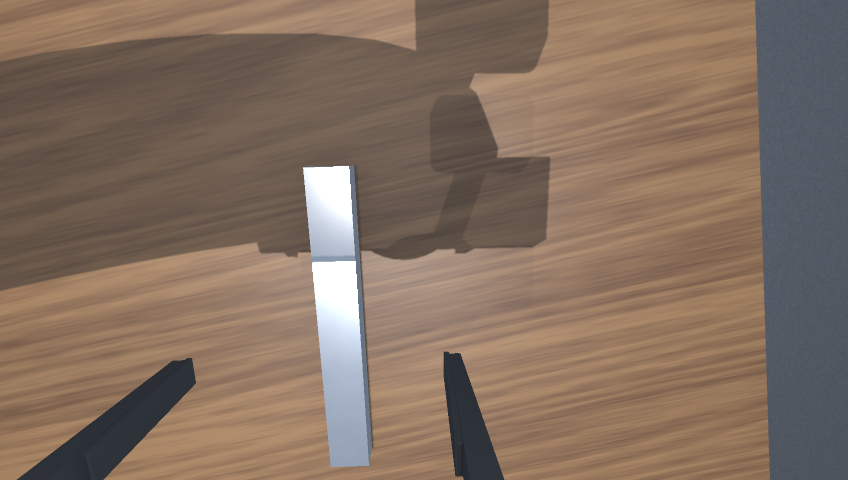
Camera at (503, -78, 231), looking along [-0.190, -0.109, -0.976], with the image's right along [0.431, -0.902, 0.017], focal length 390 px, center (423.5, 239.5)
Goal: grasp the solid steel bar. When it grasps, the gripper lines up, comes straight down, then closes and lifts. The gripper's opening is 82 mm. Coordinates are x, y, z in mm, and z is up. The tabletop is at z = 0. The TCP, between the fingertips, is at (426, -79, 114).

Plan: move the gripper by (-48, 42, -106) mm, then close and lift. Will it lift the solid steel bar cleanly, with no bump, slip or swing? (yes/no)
no
